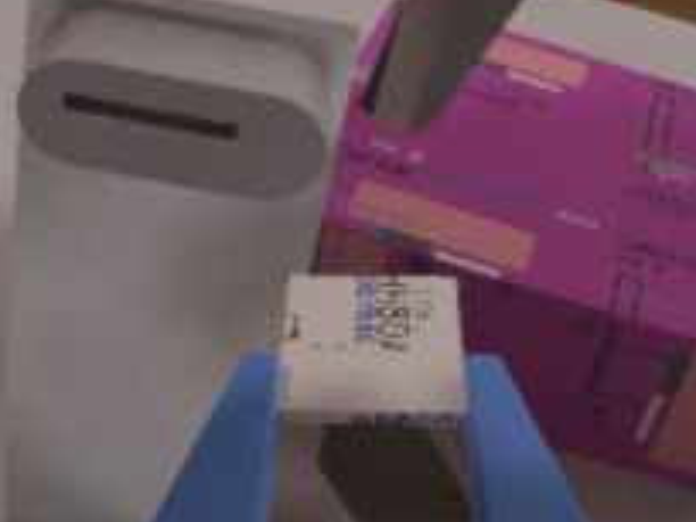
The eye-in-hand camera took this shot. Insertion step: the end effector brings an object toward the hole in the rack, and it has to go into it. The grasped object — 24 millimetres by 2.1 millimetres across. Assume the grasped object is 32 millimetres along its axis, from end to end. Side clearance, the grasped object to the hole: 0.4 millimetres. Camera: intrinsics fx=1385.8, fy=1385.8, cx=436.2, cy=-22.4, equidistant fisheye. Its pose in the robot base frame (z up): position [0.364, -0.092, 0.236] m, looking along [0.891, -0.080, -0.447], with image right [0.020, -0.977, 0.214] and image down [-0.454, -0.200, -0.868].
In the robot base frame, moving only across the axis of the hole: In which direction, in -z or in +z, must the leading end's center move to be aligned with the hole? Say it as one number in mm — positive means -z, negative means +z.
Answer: -19.4

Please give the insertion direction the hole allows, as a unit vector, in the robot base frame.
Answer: [1.00, 0.04, 0.00]

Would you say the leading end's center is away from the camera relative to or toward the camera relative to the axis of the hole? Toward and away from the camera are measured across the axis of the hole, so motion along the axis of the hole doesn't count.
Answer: away

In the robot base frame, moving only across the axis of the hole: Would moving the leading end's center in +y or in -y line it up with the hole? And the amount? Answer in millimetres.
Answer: +y, 35.3 mm

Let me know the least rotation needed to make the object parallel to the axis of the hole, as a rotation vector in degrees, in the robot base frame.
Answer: [0, -7, 0]

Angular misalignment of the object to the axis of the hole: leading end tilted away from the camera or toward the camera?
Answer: away

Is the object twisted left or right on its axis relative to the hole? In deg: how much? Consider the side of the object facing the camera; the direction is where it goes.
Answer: left, 10.5°

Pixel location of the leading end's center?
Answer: (372, 281)

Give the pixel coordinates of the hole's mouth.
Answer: (149, 118)

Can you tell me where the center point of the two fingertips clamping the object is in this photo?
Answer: (371, 375)

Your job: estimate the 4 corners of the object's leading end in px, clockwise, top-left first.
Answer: (290, 274), (455, 276), (454, 288), (290, 286)

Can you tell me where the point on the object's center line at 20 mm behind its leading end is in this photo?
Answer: (371, 362)

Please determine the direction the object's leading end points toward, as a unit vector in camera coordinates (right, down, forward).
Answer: [-0.04, -0.35, 0.94]

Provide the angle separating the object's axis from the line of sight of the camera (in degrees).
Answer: 32.9°

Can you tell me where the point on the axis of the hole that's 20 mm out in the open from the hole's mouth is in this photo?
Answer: (124, 204)

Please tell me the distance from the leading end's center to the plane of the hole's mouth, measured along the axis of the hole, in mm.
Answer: 3.1 mm

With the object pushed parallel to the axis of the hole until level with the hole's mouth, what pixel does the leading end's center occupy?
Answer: (373, 268)
